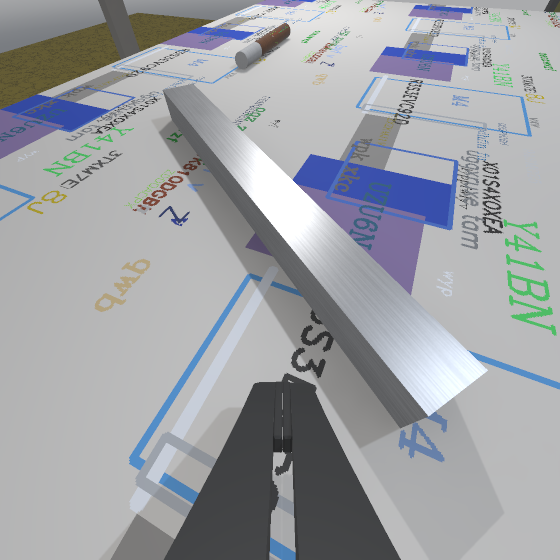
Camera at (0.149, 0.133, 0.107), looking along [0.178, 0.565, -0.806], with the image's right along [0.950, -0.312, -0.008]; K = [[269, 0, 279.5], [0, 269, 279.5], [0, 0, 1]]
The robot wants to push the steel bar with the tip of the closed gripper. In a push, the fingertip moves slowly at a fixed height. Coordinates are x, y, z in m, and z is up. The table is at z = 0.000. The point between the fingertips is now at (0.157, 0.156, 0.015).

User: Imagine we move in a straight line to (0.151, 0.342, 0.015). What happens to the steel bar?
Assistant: It slides along with almost no turn.
